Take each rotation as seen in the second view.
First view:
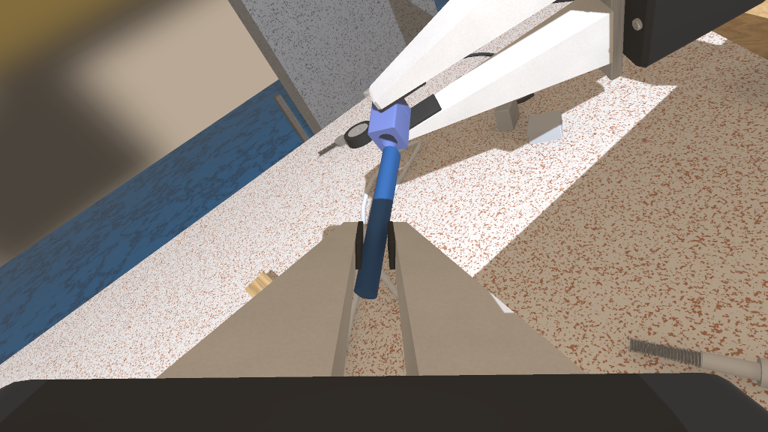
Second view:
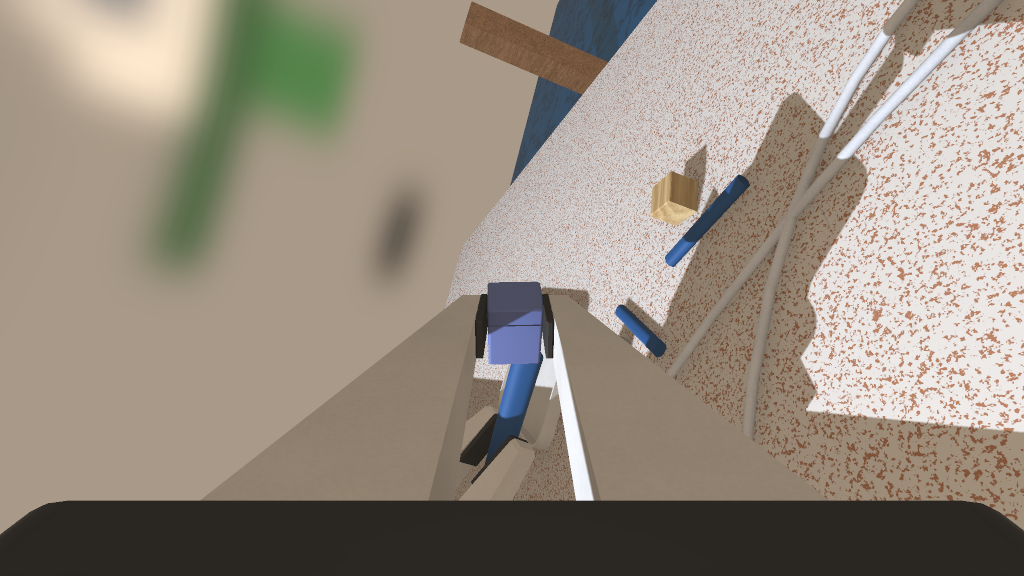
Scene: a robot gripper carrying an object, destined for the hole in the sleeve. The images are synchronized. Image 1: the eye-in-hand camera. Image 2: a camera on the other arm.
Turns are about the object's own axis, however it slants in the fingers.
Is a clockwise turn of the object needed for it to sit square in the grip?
no
